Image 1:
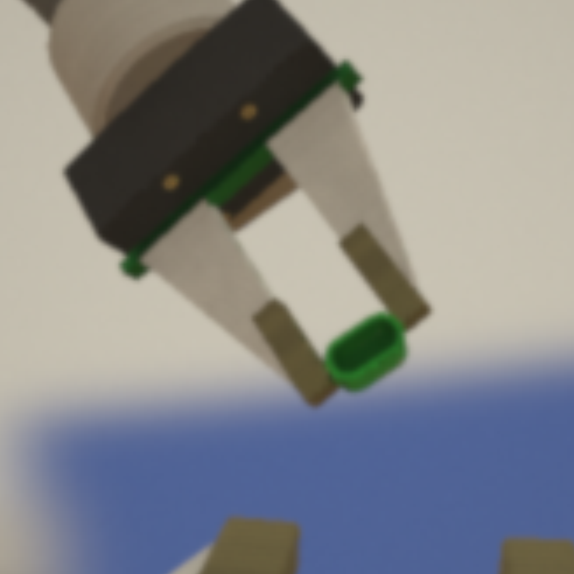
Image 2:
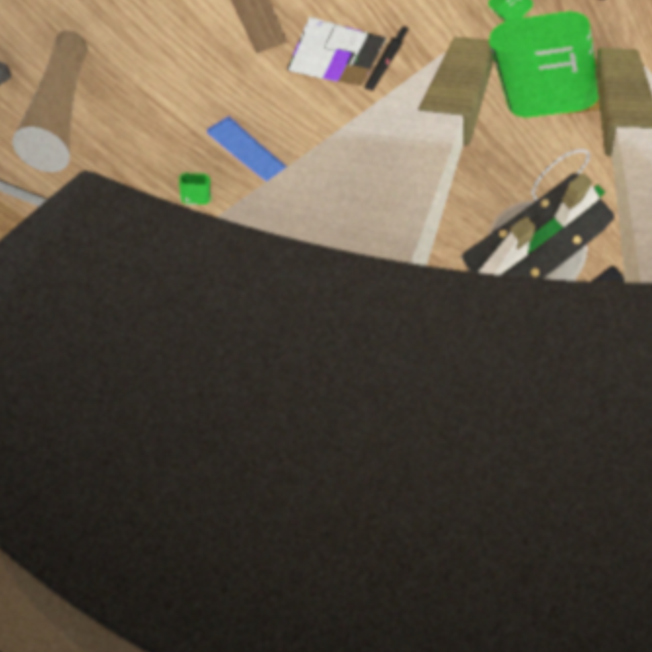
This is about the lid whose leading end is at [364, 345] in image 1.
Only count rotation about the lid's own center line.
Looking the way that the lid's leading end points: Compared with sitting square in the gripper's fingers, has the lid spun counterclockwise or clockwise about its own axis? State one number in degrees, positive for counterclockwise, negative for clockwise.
+4

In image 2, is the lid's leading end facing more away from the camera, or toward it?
away

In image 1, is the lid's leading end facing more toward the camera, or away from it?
toward
